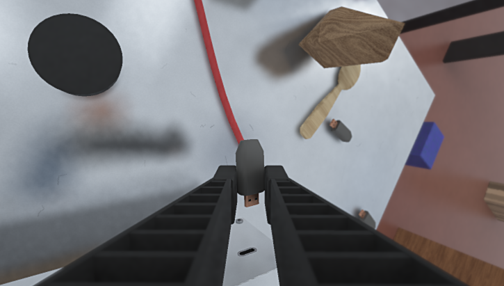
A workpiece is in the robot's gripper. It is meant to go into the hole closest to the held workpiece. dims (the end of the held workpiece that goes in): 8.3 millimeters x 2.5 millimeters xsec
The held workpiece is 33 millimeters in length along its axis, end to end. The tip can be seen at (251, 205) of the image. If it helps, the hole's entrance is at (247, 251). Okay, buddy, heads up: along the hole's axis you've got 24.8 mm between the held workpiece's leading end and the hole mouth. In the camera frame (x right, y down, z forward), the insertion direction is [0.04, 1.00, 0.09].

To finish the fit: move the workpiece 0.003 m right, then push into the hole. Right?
Not yet. That move goes the wrong way. Shift the workpiece 0.003 m left. Then guide it straight in.
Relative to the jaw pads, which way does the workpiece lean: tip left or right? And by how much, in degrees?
right, 2 degrees
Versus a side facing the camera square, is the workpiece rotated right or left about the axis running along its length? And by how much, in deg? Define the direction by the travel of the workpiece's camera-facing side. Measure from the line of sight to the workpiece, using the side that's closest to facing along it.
right, 29 degrees
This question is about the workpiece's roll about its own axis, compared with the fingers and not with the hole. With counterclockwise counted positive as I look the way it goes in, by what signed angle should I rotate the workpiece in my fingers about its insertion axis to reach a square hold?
-30°
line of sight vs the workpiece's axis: 68 degrees
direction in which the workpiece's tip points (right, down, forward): [0.04, 1.00, 0.08]
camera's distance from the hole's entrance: 14.6 cm
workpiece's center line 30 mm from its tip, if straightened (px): (249, 147)
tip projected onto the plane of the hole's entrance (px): (253, 251)
